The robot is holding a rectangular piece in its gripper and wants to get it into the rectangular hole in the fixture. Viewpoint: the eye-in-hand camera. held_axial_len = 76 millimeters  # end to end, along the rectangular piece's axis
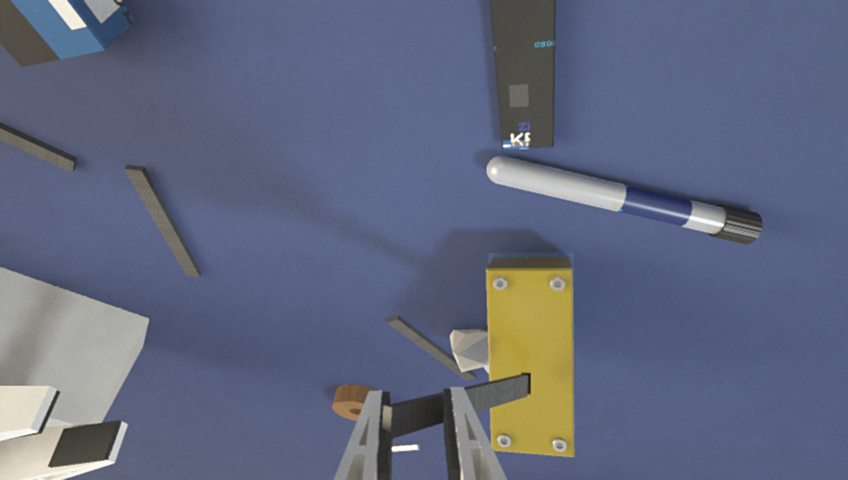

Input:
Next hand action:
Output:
Tilt the rectangular piece's back end 25° to the right and 11° further from the camera, pivoting on its tip. Move the rectangular piece 0.6 mm to the right and 4.1 mm further from the camera. Then guide it straight in.

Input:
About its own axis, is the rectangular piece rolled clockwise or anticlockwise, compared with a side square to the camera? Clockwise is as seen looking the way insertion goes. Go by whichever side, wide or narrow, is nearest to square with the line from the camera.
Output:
clockwise

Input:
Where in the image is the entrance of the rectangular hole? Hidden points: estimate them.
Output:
[525, 383]

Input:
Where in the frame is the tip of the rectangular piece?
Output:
[524, 385]

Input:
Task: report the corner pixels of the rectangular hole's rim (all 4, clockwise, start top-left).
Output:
[520, 372], [530, 372], [531, 394], [521, 393]

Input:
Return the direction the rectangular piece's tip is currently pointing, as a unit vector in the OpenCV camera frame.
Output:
[0.61, 0.11, 0.79]

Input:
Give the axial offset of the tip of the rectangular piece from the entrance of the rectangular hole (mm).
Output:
11.8 mm

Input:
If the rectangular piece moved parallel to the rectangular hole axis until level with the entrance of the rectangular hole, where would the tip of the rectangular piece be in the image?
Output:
[525, 373]
